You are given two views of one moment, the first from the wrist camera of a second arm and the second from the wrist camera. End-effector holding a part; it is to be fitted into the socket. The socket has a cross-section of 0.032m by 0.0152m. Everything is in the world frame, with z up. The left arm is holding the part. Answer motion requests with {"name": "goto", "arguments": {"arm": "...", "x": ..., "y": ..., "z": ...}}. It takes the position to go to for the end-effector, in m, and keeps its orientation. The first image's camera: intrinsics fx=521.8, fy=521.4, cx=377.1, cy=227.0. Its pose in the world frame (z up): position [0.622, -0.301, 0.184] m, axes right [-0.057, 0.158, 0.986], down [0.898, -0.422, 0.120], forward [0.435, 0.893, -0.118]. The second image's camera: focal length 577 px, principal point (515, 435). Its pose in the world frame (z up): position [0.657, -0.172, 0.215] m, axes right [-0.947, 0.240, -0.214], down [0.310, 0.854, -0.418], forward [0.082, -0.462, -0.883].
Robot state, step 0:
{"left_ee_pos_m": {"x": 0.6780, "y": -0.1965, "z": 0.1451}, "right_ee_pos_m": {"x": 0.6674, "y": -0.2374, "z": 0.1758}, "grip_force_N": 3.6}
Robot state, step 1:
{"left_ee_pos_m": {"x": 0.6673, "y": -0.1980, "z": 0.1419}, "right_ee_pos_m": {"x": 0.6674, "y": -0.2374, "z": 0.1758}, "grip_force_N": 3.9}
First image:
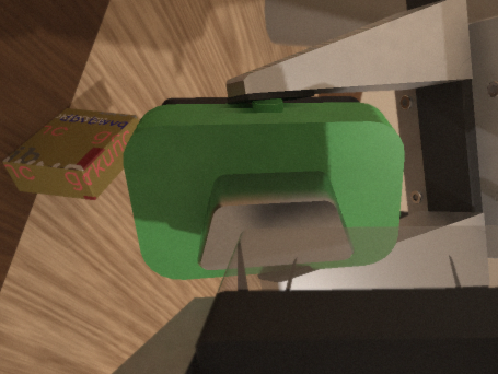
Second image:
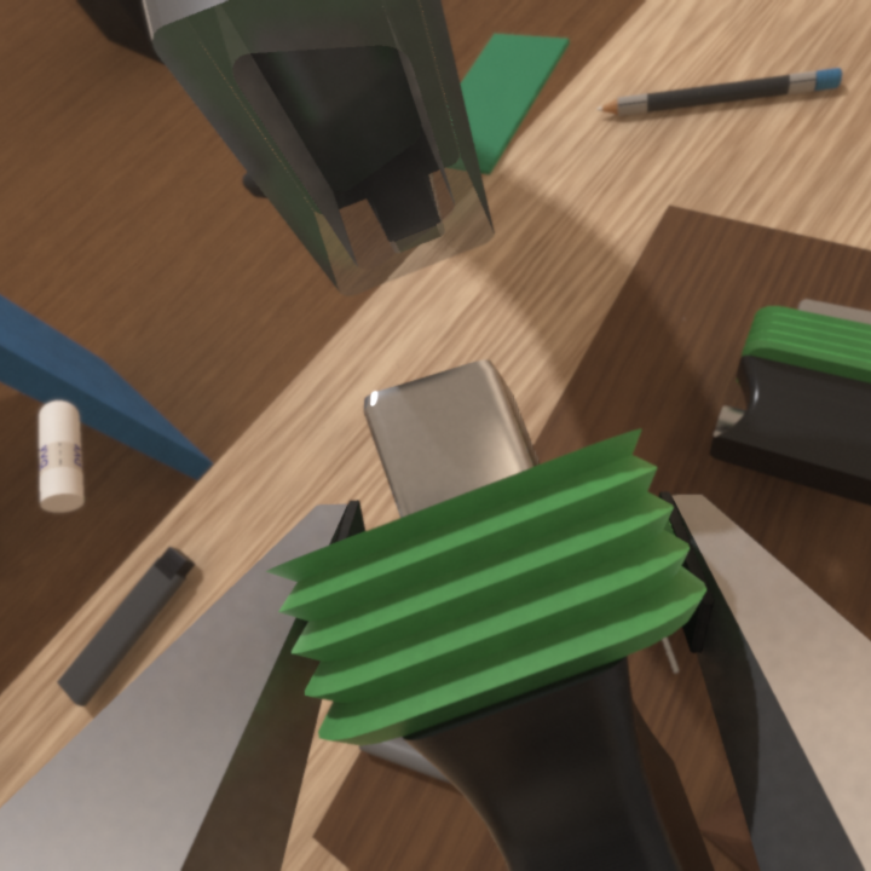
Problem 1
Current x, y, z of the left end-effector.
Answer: {"x": 0.6673, "y": -0.1980, "z": 0.1419}
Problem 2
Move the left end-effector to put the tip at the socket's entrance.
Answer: {"name": "goto", "arguments": {"arm": "left", "x": 0.6657, "y": -0.2152, "z": 0.1639}}
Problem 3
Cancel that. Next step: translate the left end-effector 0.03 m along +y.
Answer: {"name": "goto", "arguments": {"arm": "left", "x": 0.6673, "y": -0.1680, "z": 0.1419}}
